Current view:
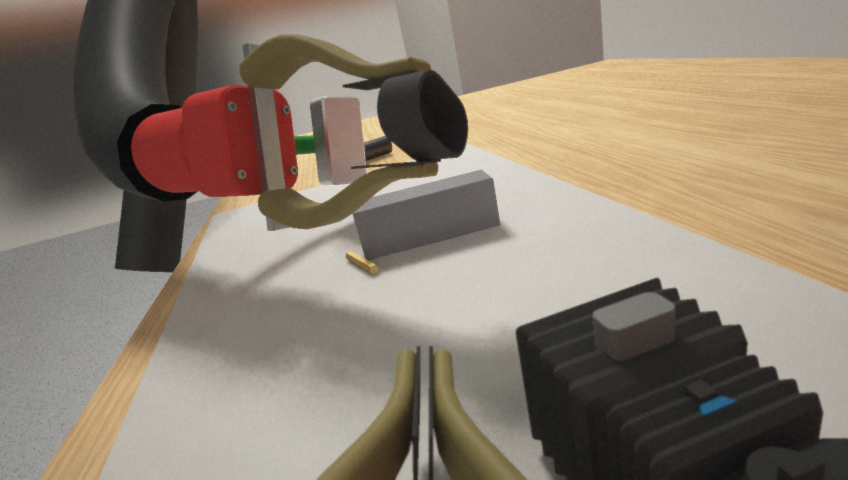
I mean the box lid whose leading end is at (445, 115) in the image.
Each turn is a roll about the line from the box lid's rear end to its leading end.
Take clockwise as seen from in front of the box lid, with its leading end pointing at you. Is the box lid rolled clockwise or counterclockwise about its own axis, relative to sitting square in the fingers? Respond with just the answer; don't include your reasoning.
Clockwise
